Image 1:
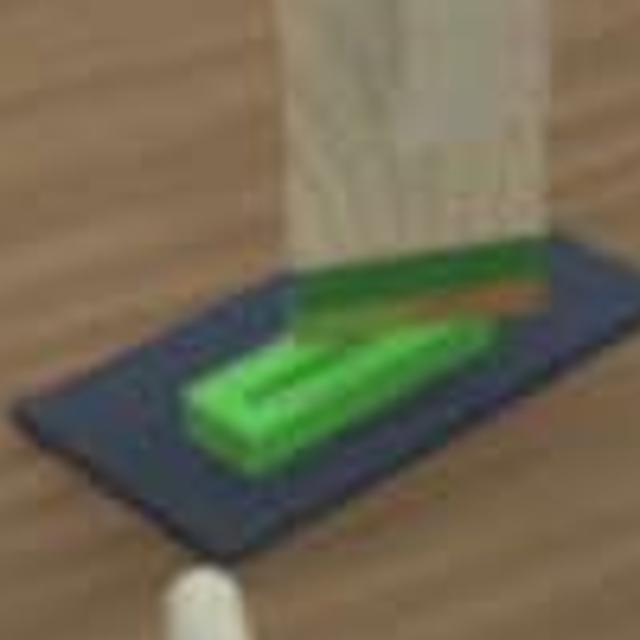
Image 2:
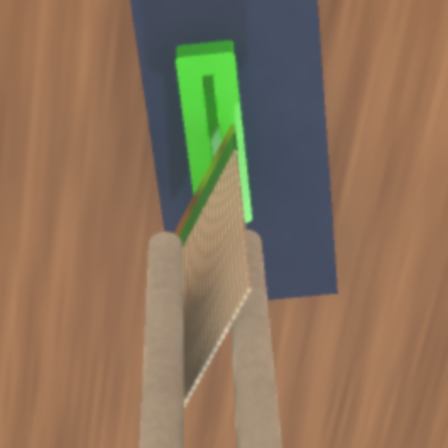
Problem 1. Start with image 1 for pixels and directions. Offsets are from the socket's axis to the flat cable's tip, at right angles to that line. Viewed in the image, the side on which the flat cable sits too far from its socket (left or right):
Right

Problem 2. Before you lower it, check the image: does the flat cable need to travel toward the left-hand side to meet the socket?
Yes

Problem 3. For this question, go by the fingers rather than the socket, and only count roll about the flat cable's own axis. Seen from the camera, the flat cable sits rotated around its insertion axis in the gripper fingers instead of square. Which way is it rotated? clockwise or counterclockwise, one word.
clockwise

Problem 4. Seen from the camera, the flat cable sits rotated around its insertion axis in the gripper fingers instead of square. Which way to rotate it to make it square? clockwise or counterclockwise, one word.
counterclockwise

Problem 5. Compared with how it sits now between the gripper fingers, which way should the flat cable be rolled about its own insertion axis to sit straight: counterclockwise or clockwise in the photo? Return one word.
counterclockwise

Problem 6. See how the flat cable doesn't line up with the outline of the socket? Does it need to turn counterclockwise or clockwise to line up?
counterclockwise

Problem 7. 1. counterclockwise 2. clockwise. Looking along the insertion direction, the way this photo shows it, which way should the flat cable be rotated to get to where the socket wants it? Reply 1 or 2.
1

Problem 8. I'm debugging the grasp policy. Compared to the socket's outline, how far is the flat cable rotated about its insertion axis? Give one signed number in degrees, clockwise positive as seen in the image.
31°

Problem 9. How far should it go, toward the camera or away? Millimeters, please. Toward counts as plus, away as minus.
+3.9 mm

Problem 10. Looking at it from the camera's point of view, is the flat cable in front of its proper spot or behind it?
behind

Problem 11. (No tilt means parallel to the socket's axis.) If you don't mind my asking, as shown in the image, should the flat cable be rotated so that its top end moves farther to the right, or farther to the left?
Its top end should move 2° farther to the right.

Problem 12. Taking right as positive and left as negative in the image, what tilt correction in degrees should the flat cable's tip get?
-2°

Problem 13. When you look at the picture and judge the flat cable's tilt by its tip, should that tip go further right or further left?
The tip should go further left.
